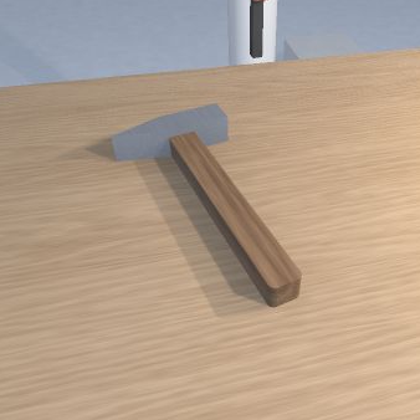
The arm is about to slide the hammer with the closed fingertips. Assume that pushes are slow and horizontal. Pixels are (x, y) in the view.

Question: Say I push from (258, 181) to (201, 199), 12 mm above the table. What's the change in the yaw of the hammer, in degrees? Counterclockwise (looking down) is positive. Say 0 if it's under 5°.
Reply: -20
